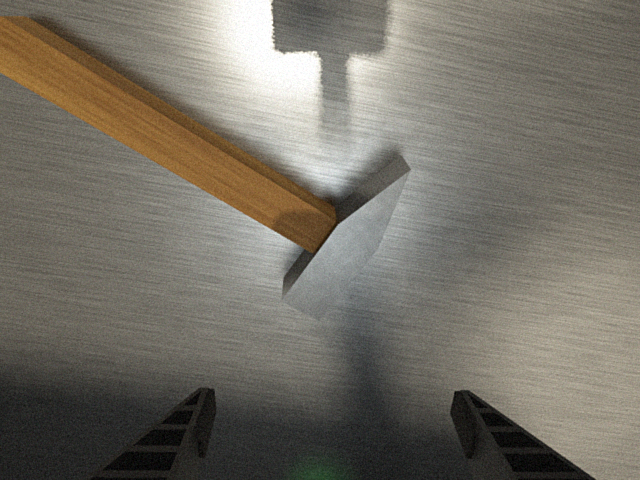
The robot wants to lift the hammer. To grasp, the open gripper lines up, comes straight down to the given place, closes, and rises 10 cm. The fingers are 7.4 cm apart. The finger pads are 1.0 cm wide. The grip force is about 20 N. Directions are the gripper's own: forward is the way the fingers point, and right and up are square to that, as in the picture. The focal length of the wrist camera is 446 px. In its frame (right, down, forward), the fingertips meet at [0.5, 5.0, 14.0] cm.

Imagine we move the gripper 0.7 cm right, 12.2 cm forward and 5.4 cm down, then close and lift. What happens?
It slips out as the fingers close.

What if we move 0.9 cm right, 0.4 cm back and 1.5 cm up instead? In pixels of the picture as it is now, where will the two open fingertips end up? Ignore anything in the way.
[242, 373] and [496, 375]

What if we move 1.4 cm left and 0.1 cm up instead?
[169, 395] and [408, 397]

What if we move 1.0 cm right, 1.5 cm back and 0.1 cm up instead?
[242, 438] and [503, 440]

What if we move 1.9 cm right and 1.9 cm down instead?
[277, 443] and [498, 444]

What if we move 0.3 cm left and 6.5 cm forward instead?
[236, 287] and [403, 289]

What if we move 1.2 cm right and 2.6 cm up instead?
[252, 333] and [507, 337]

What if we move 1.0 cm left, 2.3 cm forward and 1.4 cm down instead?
[202, 378] and [400, 380]
